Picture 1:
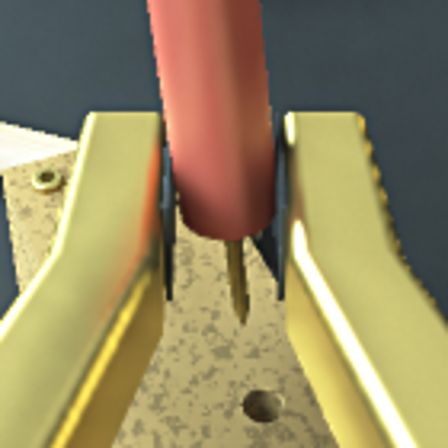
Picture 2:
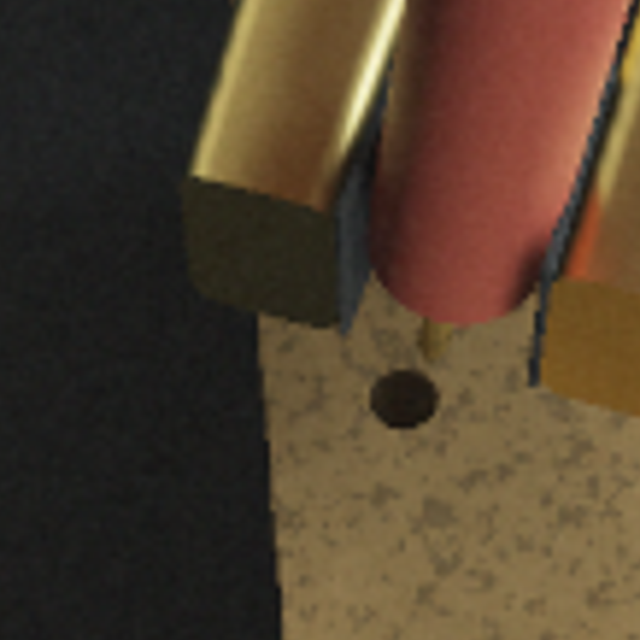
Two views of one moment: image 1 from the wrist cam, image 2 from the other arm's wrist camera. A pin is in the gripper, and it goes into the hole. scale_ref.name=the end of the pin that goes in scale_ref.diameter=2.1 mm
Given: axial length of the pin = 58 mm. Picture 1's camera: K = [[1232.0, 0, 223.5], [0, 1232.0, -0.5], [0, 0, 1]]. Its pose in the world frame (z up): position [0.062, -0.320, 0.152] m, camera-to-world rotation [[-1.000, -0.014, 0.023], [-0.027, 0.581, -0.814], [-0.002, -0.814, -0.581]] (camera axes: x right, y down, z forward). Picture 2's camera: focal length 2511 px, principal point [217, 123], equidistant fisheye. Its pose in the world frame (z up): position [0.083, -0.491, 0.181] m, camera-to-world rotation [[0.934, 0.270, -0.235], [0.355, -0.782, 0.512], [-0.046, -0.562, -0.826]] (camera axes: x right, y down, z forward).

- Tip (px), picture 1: [243, 326]
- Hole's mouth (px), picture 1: [263, 405]
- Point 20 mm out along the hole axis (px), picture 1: [266, 293]
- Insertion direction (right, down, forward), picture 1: [0.00, 0.81, 0.58]
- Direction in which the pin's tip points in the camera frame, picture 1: [0.10, 0.85, 0.52]
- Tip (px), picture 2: [429, 361]
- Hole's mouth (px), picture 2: [402, 397]
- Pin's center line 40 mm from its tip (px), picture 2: [502, 55]
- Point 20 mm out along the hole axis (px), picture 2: [407, 249]
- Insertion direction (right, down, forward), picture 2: [0.05, 0.56, 0.83]
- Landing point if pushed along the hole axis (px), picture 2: [424, 439]
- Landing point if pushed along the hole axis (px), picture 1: [243, 386]
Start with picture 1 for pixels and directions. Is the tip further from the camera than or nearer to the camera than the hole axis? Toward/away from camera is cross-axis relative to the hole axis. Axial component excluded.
Further
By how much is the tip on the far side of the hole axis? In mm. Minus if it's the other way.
2.6
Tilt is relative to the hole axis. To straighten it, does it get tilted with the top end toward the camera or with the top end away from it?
Top toward
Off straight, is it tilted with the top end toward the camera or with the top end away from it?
Top away
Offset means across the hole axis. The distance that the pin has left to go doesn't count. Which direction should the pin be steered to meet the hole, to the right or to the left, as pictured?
It should be steered to the right.
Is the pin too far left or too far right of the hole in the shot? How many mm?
Left, 2.5 mm
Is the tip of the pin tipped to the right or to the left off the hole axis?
Right
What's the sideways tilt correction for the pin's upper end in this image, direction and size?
Right, 6°
